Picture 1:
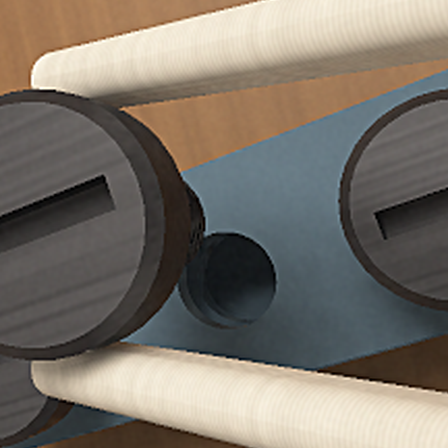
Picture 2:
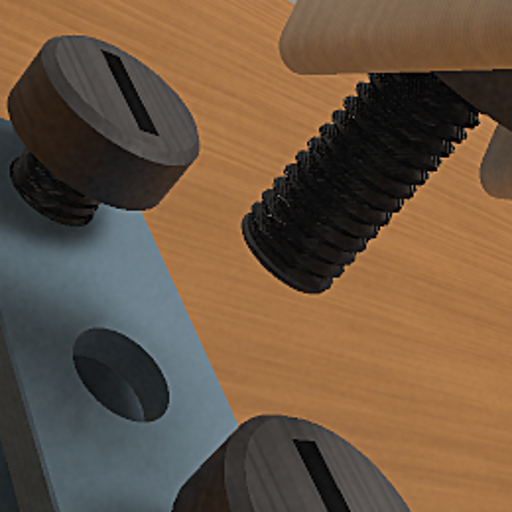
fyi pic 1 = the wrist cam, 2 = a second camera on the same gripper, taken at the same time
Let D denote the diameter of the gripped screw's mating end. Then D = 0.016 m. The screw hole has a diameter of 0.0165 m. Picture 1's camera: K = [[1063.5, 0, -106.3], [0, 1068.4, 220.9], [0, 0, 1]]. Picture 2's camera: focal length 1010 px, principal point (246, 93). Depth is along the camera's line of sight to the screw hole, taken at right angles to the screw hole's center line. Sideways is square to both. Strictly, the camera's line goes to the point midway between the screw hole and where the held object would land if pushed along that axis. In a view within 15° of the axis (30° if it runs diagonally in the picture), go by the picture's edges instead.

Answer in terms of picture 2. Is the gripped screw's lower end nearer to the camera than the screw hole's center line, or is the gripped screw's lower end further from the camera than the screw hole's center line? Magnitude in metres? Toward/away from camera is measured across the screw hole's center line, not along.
Further, 0.009 m
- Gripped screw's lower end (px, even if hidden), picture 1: (154, 224)
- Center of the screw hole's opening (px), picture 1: (225, 280)
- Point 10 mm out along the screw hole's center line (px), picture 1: (211, 283)
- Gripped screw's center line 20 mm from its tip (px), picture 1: (109, 224)
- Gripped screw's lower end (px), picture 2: (282, 255)
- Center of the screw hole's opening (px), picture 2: (122, 373)
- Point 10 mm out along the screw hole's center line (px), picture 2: (162, 327)
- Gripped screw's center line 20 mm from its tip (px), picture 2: (373, 153)
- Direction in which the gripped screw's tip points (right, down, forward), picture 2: [-0.60, 0.74, 0.31]
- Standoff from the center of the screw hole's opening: 0.026 m
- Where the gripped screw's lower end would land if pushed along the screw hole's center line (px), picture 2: (174, 374)
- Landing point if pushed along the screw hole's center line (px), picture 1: (198, 223)
